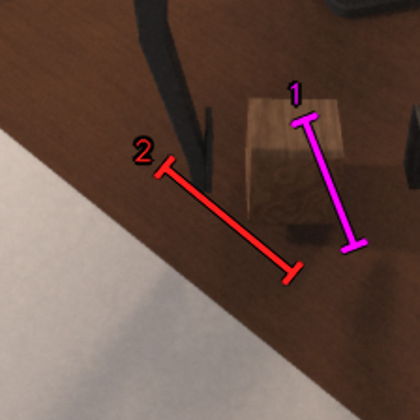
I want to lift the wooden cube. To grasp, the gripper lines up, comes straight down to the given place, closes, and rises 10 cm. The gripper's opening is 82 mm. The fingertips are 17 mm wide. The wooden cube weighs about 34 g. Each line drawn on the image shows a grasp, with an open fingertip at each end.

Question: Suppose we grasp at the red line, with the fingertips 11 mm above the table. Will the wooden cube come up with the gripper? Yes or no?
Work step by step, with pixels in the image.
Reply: Open fingertips: (164, 167) and (292, 273)
Way in: clear.
Between the pads: nothing. They close 4 mm to the side of it.
Answer: No
